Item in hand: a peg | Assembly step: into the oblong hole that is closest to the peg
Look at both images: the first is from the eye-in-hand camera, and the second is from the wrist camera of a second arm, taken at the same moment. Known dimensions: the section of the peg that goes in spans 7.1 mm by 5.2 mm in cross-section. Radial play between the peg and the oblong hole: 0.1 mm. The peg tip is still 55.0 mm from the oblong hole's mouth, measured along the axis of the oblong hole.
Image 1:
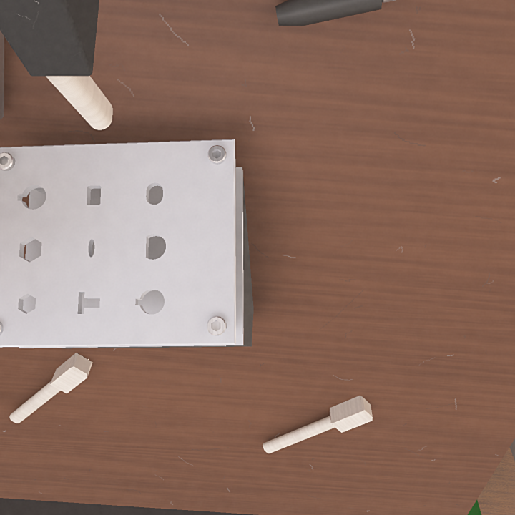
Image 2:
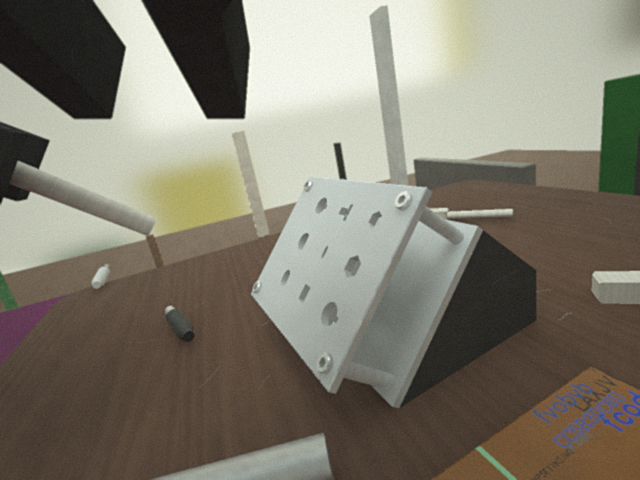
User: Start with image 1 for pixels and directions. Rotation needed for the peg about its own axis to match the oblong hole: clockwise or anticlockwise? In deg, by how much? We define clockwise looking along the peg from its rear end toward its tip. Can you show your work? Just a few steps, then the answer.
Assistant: Across its tip, its midline runs from (89, 115) to (112, 114)
Matched to the oblong hole, that would run from (89, 115) to (112, 114)
So it's rolled about 0°
Answer: 0°
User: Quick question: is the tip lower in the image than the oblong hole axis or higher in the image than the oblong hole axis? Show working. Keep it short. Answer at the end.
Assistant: Tip at (100, 114), oblong hole at (154, 193)
Gap along the axis ≈ 55.0 mm
Pushed straight in, it lands at (160, 188)
Its miss has a component of 5.0 px toward the top of the picture
Scale that way ≈ 3.03 px/mm
Offset = 5.0 / 3.03 = 1.7 mm
Answer: Higher
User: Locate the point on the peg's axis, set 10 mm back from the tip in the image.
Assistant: (83, 93)
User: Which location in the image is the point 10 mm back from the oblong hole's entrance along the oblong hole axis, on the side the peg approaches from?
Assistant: (146, 184)
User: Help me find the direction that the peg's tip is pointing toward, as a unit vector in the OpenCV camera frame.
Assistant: [0.08, 0.18, 0.98]
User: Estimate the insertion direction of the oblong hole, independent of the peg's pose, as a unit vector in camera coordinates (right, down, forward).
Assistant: [0.06, 0.18, 0.98]
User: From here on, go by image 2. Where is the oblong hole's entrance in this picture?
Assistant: (285, 277)
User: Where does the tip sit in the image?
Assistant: (152, 227)
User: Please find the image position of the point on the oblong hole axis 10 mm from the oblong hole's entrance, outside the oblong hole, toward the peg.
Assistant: (265, 269)
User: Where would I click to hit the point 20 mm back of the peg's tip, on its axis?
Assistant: (88, 202)
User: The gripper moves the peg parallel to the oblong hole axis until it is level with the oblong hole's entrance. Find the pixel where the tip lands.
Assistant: (282, 279)
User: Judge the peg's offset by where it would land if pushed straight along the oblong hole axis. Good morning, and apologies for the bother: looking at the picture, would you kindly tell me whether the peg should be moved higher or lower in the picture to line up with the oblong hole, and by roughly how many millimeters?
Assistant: Higher, by 1.3 mm
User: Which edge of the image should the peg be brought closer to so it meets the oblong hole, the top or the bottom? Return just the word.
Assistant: top
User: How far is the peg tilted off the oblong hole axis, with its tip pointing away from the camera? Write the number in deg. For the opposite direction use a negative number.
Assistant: 1
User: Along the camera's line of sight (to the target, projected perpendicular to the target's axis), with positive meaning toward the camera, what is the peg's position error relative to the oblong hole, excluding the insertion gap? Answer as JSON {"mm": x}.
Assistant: {"mm": -2.0}
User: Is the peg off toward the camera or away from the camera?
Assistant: away from the camera
